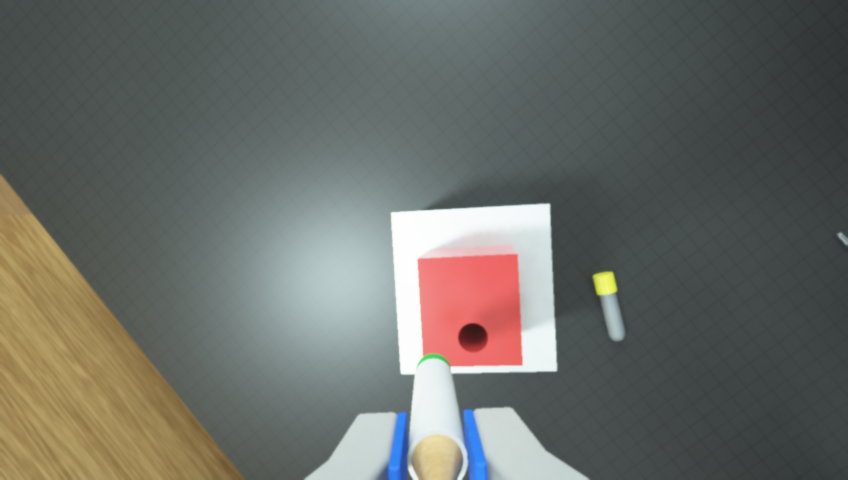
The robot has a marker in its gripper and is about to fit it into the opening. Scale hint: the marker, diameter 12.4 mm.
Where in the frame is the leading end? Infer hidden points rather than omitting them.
(433, 370)

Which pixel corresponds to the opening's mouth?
(473, 337)

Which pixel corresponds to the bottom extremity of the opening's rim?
(472, 352)

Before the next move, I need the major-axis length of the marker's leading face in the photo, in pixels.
30 px

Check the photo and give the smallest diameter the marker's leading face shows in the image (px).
29 px

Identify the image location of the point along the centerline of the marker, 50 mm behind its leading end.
(435, 417)

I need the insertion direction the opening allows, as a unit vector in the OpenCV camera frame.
[0.12, -0.06, 0.99]

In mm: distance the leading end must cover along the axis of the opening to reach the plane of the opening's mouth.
Unclear when looking along the axis: probably 37 to 61 mm. A side view would help.

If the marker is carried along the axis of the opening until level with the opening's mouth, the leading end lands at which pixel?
(443, 339)

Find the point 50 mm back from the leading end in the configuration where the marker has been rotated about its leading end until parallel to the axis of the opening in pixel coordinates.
(412, 430)

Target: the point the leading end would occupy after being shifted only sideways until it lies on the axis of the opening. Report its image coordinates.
(469, 368)

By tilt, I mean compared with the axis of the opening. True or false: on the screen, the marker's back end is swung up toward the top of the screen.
True

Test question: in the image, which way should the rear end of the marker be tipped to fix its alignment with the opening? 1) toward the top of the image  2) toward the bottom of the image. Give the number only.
2

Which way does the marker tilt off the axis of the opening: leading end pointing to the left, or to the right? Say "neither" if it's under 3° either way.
Left

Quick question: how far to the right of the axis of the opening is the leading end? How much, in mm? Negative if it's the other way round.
-12.6

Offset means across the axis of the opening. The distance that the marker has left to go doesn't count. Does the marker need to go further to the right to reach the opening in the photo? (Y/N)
Y
